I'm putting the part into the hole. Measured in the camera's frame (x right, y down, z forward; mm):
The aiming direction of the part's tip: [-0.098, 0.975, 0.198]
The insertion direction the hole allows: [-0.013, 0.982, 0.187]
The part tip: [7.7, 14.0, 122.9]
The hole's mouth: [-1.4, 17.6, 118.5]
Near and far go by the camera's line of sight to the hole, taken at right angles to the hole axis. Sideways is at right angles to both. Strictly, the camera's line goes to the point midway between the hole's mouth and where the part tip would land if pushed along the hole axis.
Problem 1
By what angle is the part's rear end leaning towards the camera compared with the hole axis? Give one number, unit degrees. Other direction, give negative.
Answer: 1

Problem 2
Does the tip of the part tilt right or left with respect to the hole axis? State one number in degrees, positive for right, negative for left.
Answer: -5

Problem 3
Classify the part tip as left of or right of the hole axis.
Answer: right

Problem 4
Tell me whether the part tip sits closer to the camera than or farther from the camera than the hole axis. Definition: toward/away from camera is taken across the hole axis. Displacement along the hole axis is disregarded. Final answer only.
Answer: farther
